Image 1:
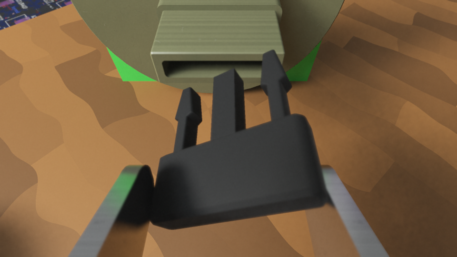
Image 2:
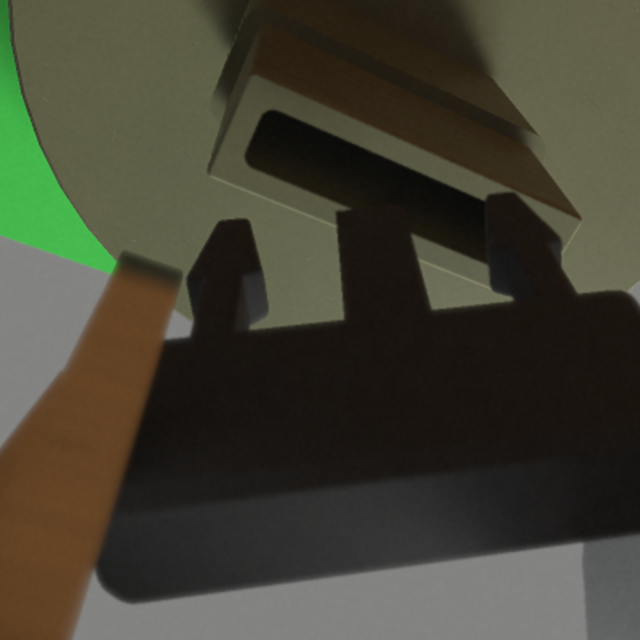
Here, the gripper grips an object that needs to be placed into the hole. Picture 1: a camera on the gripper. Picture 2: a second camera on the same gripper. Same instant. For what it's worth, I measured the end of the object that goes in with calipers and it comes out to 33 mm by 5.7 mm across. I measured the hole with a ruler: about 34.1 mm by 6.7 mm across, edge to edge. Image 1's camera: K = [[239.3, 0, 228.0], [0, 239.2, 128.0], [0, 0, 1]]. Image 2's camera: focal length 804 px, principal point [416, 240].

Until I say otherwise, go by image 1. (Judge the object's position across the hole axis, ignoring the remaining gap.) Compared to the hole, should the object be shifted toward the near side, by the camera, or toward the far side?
Toward the far side, 2 mm.
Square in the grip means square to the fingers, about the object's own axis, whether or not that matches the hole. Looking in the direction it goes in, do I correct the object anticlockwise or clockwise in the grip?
clockwise
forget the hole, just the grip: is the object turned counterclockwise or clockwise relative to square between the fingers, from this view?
counterclockwise
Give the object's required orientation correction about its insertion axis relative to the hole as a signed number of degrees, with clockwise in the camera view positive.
30°
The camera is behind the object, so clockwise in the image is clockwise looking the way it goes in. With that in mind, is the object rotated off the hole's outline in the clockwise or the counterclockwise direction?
It's rotated off in the counterclockwise direction.
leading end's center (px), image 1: [228, 78]
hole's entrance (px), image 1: [218, 69]
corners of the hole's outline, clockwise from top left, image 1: [160, 60], [274, 60], [271, 77], [165, 77]
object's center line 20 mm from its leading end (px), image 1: [228, 136]
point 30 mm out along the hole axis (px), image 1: [215, 154]
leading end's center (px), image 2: [371, 231]
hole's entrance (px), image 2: [403, 198]
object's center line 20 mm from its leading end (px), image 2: [390, 342]
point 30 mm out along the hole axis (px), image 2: [448, 357]
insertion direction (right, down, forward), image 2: [-0.12, -0.43, 0.89]
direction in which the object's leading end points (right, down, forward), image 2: [-0.12, -0.43, 0.89]
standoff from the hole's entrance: 6 mm
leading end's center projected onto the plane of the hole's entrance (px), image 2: [366, 205]
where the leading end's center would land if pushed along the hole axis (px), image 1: [228, 63]
